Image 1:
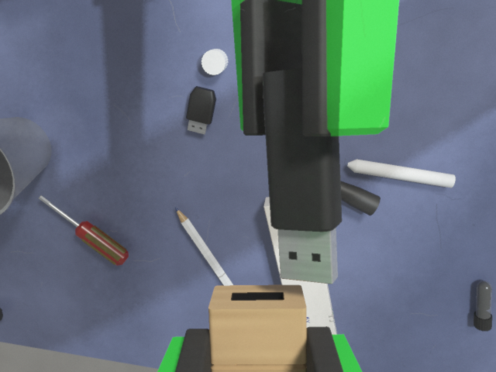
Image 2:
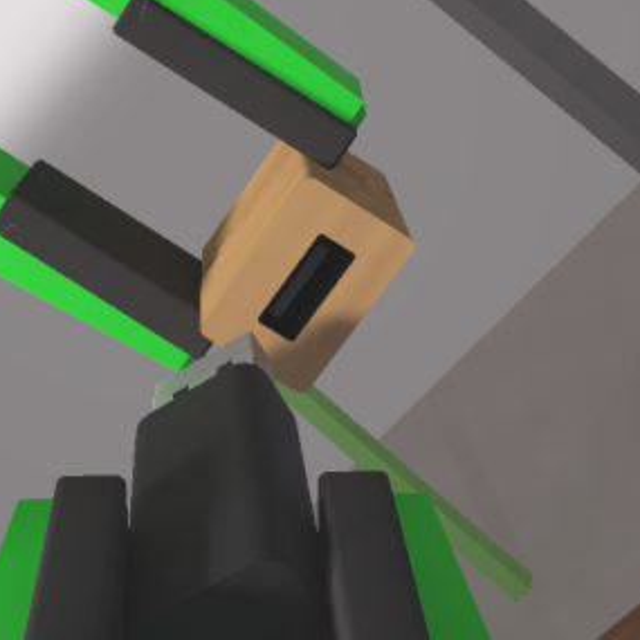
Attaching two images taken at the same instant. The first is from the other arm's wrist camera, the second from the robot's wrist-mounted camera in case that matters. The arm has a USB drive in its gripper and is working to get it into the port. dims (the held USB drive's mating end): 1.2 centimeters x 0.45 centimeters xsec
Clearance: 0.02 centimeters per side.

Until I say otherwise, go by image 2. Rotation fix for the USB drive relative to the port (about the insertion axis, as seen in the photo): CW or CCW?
CCW

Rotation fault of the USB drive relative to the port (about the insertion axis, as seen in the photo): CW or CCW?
CW

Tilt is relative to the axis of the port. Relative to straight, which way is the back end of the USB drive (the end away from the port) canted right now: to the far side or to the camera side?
Camera side

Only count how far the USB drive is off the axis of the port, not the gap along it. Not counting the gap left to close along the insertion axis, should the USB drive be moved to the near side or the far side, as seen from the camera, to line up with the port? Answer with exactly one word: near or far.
near

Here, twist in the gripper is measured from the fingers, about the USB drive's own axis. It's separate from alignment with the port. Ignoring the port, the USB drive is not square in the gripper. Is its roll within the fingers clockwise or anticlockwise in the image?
Anticlockwise

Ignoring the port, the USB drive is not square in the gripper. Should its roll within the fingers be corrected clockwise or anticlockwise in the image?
Clockwise

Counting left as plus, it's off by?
11 mm
